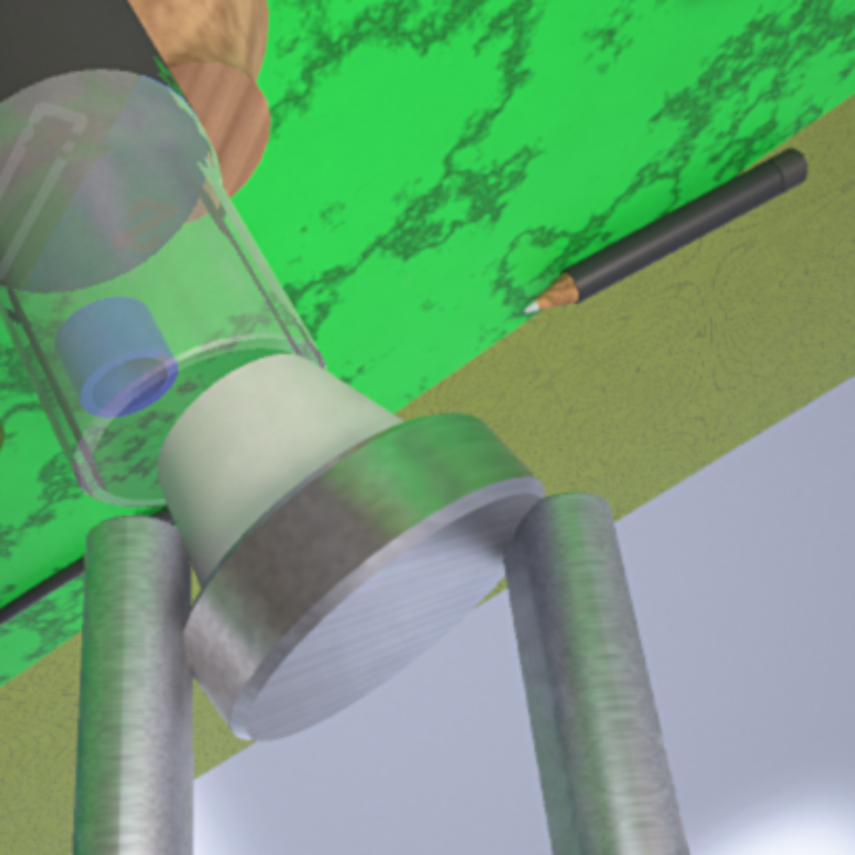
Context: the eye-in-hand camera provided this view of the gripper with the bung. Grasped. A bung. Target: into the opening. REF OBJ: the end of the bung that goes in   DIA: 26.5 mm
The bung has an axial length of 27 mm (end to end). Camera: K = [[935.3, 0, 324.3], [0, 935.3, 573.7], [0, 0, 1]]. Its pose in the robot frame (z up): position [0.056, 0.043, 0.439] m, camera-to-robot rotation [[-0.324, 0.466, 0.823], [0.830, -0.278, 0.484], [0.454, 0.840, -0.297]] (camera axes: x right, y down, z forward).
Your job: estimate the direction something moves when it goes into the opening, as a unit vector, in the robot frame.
[0.00, 0.00, -1.00]
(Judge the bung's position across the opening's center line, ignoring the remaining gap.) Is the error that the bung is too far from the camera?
No
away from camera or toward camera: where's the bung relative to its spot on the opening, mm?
toward camera, 6.5 mm
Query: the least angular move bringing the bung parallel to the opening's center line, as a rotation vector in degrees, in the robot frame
[7, 7, 0]
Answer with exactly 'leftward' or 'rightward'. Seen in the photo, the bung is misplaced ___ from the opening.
rightward
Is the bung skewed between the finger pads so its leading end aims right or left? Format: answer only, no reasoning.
left
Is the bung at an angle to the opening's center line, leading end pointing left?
yes
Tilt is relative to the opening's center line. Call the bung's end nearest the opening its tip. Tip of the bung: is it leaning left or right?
Left.
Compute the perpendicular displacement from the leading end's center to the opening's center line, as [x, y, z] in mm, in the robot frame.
[7.3, 0.3, 0.0]
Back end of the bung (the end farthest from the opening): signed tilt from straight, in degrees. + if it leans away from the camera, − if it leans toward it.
-2°
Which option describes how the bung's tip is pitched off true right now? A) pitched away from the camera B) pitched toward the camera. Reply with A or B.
A
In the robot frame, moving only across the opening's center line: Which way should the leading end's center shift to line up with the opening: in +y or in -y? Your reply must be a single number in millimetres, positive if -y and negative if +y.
-0.3
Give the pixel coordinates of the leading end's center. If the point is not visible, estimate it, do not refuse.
x=240, y=430
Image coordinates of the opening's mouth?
x=206, y=430
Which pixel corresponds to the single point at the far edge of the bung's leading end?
x=261, y=470
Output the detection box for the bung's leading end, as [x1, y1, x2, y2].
[157, 354, 319, 499]
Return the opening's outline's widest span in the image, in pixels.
241 px
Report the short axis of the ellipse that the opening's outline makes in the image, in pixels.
117 px
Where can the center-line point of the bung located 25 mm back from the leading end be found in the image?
x=388, y=611
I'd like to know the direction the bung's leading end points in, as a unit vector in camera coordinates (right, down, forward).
[-0.59, -0.74, 0.33]
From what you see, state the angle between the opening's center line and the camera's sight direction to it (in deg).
62°
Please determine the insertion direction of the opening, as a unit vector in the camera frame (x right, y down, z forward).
[-0.45, -0.84, 0.30]
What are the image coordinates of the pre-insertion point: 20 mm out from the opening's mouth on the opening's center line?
x=285, y=580
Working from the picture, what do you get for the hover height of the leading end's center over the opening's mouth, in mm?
5.4 mm
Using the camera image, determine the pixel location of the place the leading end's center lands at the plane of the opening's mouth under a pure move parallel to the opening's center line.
x=219, y=389
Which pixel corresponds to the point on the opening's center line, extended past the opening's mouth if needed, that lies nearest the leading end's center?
x=226, y=469
